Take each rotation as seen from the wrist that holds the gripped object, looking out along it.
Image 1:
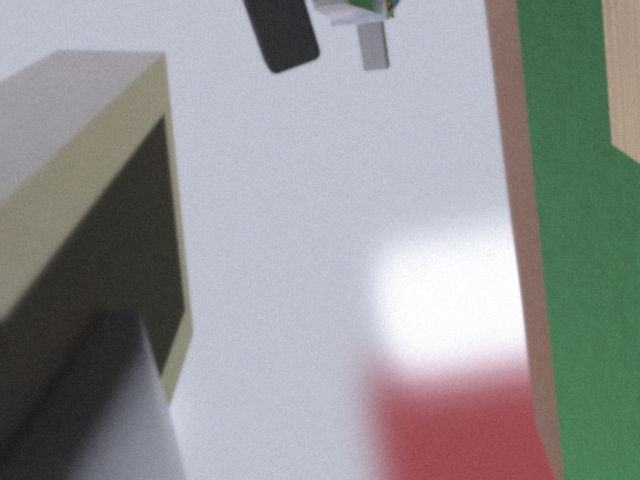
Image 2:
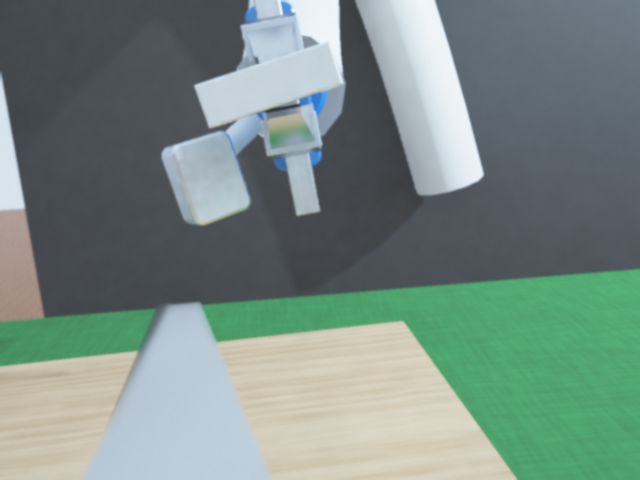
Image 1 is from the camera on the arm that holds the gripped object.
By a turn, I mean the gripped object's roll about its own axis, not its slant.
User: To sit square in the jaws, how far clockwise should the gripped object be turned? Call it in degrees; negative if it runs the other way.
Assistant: -7
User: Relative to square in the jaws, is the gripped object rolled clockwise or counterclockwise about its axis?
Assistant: clockwise
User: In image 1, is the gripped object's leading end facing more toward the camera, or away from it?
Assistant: away
